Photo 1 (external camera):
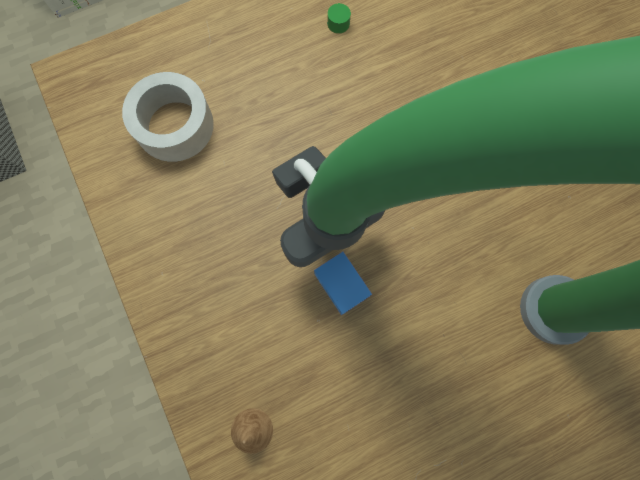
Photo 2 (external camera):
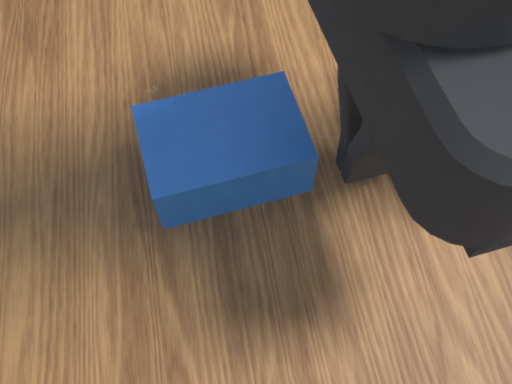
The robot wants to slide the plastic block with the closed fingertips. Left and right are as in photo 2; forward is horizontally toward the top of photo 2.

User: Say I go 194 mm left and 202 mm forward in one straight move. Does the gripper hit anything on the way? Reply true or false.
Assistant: true
